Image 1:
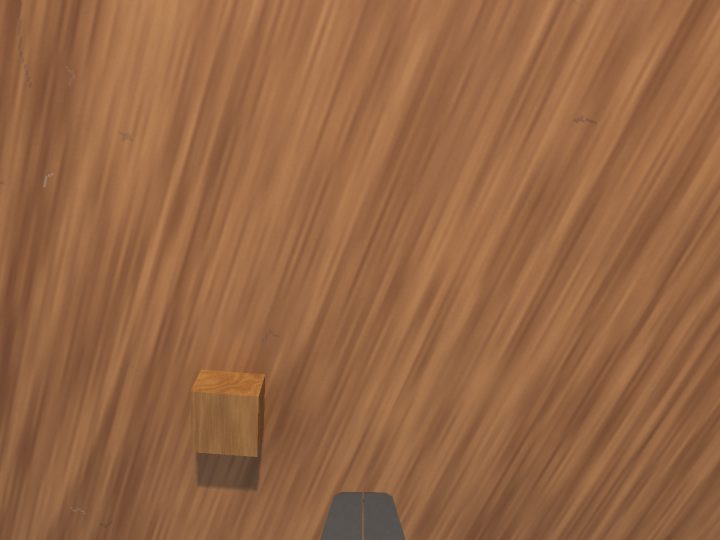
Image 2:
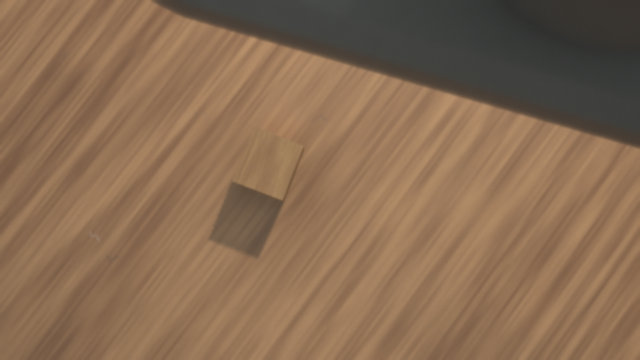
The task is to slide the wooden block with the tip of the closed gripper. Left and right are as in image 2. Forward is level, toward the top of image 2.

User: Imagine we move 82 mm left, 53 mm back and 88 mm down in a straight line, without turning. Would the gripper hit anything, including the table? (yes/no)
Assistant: no
